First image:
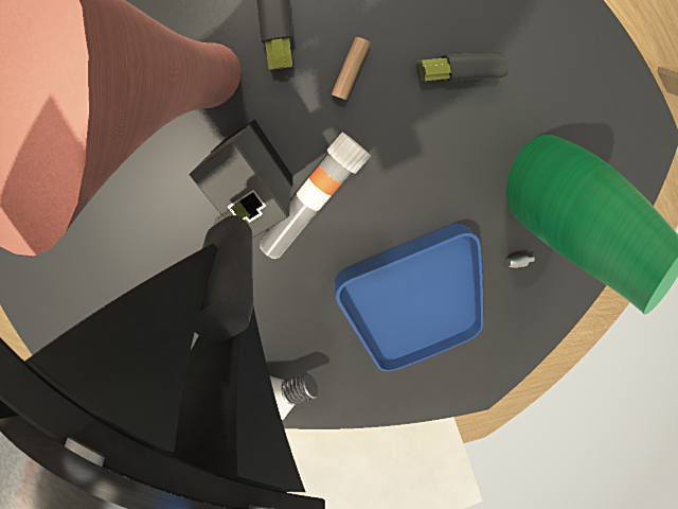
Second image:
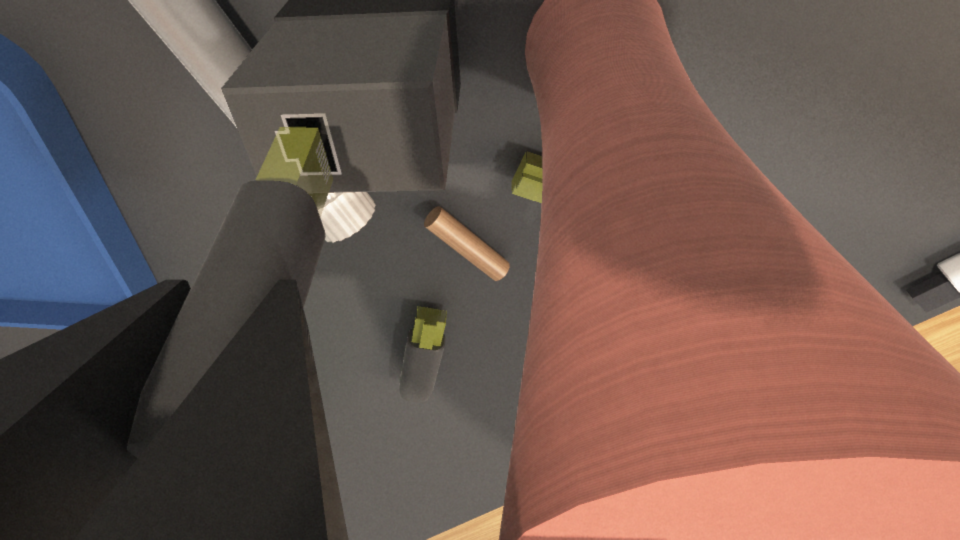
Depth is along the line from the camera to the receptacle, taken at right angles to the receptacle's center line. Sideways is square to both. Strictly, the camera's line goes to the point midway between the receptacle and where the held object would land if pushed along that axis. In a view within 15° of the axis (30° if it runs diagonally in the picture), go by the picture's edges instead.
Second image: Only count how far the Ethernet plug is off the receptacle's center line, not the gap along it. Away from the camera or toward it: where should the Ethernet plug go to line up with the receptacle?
Away from it
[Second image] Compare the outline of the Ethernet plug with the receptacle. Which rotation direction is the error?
Clockwise
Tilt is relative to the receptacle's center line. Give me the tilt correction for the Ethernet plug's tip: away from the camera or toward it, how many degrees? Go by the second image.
Away from the camera, 7°
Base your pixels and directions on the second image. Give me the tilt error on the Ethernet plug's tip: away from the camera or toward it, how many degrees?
Toward the camera, 7°
